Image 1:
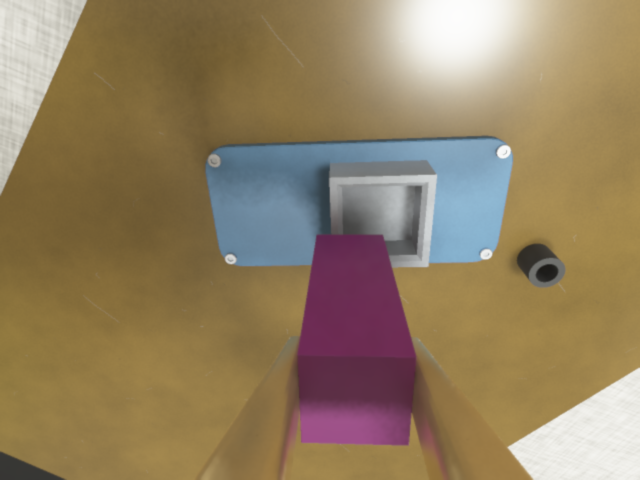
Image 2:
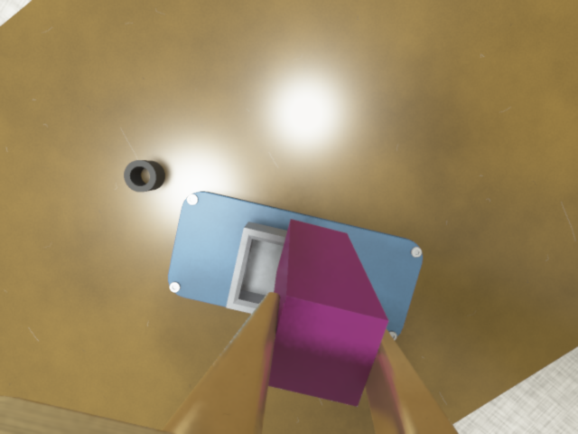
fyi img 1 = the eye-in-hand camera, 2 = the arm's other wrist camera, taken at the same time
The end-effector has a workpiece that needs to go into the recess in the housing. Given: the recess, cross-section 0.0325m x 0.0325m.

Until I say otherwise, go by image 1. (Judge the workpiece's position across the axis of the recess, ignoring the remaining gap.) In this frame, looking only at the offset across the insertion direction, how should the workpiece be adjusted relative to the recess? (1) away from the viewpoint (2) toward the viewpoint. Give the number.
2
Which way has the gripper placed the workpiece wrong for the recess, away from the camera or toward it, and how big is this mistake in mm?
Away from the camera, 15.5 mm.
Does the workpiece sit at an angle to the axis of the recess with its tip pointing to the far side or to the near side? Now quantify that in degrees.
far side, 6°
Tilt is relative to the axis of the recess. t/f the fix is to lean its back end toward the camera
false
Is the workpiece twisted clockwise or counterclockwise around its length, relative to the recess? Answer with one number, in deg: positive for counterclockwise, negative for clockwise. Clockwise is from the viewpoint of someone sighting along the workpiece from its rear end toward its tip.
-1
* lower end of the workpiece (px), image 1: (349, 264)
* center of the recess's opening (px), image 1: (381, 224)
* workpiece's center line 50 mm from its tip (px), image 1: (352, 330)
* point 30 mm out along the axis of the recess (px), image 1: (389, 260)
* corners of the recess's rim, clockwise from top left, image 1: (342, 189), (423, 187), (417, 257), (343, 258)
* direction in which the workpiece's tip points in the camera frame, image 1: [0.05, -0.37, 0.93]
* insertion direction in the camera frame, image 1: [0.04, -0.46, 0.88]
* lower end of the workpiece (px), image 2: (311, 252)
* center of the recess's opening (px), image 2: (276, 277)
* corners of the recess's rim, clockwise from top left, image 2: (251, 239), (315, 254), (299, 314), (237, 300)
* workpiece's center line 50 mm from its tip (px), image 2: (316, 300)
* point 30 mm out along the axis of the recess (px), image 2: (273, 299)
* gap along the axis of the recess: 0.33 cm
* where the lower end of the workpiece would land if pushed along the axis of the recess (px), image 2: (310, 251)
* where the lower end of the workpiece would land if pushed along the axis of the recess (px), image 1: (349, 260)
